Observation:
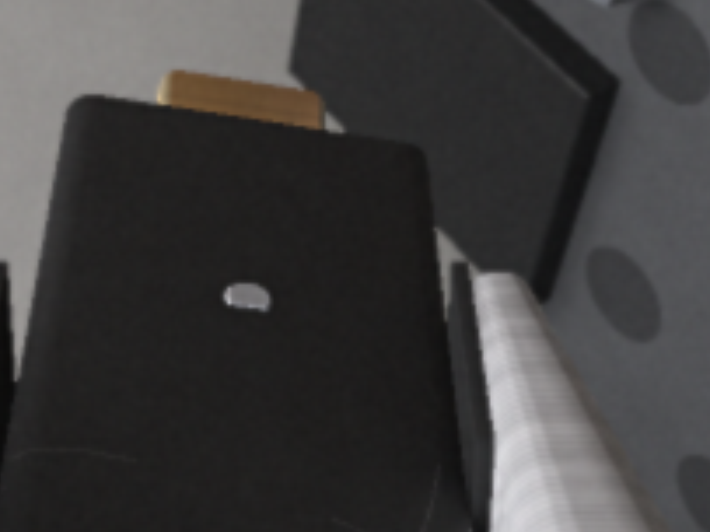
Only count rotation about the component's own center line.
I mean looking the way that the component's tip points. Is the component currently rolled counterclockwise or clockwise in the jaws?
Clockwise

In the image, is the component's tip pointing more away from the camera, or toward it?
Away
